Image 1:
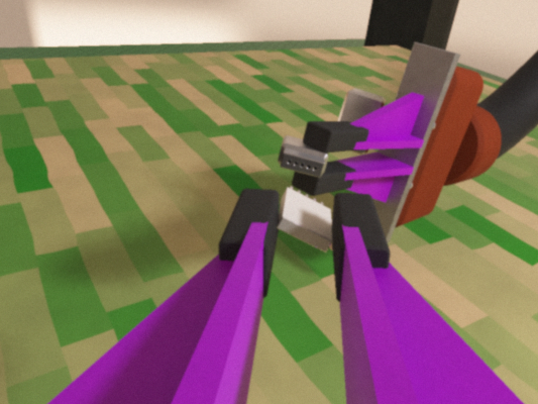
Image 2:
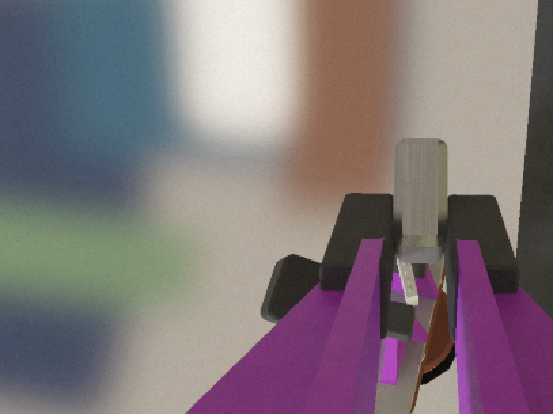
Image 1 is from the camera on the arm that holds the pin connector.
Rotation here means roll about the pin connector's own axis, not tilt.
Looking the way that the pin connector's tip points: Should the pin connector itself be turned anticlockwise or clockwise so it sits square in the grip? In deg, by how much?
anticlockwise, 26°

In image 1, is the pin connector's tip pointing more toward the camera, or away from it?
away

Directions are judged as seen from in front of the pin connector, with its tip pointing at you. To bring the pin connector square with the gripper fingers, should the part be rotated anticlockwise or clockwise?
clockwise
